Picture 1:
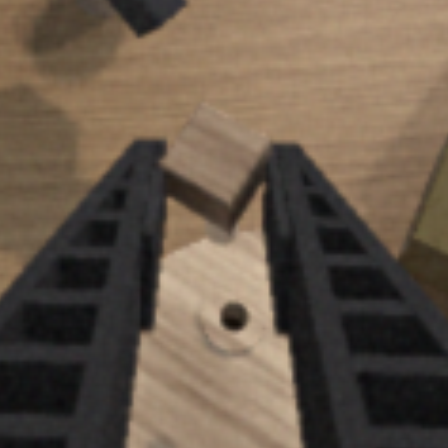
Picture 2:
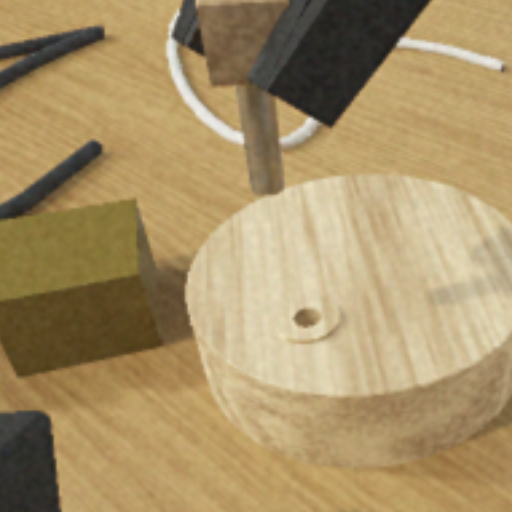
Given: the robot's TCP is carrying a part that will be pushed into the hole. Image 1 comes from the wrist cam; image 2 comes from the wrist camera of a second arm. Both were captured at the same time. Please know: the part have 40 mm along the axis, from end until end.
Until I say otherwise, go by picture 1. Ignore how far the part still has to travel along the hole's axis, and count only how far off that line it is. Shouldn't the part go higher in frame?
No

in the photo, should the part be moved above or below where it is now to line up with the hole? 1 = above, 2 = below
2

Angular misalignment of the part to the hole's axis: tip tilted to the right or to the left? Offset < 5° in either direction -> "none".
none

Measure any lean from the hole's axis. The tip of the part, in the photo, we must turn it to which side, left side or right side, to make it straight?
left
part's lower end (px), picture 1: (221, 229)
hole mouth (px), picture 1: (234, 316)
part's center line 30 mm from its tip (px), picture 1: (216, 173)
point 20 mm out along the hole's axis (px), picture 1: (237, 295)
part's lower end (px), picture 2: (268, 186)
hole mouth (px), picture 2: (307, 317)
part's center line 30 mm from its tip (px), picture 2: (248, 40)
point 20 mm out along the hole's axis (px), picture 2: (298, 251)
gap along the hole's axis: 42.4 mm
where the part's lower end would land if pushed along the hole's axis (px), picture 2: (293, 341)
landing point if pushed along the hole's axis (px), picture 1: (217, 285)

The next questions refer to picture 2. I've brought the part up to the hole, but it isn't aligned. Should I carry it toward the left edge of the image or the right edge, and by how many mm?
The right edge, 4.1 mm

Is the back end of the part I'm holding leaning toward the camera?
Yes.

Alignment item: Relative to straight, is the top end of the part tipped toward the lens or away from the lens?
The top end is tipped 3° toward the lens.
